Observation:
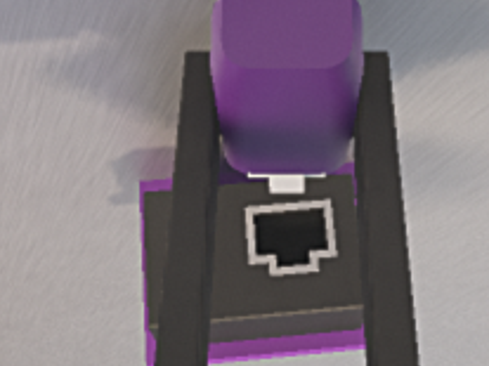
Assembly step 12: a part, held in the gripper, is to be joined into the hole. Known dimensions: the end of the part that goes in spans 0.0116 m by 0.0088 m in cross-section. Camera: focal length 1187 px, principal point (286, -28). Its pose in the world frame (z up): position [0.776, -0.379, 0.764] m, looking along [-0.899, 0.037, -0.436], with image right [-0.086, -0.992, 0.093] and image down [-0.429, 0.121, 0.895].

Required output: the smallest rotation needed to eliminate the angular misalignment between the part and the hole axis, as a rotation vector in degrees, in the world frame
[0, 0, 0]
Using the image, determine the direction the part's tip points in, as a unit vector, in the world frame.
[-1.00, 0.09, 0.00]
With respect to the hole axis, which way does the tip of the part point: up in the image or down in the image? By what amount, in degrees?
0°
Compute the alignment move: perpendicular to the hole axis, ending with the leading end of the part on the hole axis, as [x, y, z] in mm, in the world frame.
[0.0, -0.1, 5.3]
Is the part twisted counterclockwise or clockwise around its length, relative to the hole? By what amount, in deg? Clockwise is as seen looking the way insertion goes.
5° clockwise
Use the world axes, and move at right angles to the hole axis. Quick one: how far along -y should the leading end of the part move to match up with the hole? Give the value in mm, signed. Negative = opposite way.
+0.1
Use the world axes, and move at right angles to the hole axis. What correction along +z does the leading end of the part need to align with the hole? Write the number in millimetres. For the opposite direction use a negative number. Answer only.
+5.3
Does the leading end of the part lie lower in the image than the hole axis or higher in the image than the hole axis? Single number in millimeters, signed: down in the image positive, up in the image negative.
-5.2
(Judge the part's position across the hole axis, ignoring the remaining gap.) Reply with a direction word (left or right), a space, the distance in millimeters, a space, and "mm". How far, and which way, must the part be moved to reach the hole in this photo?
right 0.6 mm
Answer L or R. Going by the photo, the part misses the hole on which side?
L
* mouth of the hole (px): (290, 231)
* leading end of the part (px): (286, 157)
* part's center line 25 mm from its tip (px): (286, 101)
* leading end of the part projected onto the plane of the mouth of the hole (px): (286, 201)
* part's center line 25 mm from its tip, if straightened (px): (286, 101)
